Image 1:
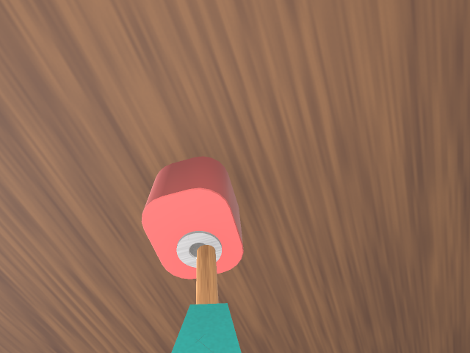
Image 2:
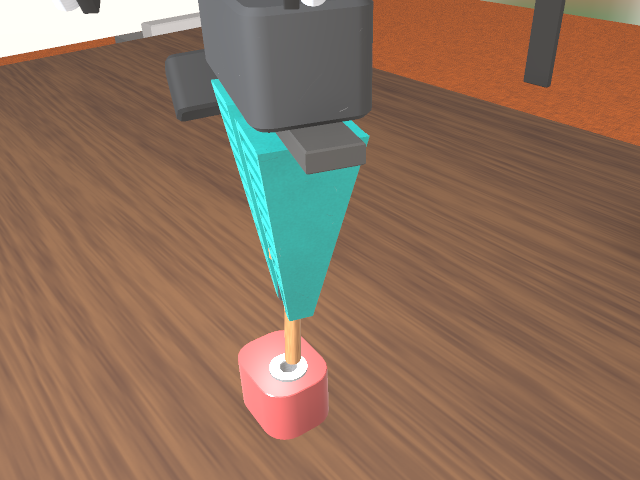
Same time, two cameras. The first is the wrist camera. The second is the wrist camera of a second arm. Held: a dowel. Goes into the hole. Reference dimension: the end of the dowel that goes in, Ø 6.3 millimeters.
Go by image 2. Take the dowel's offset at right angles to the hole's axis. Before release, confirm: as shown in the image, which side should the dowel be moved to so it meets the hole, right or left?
Left
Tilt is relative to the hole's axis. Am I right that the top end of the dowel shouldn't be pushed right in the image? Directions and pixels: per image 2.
Yes
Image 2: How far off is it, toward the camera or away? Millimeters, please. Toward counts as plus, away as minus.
-2 mm
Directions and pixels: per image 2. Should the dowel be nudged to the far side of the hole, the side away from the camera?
No
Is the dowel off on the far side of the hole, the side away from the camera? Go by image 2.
Yes
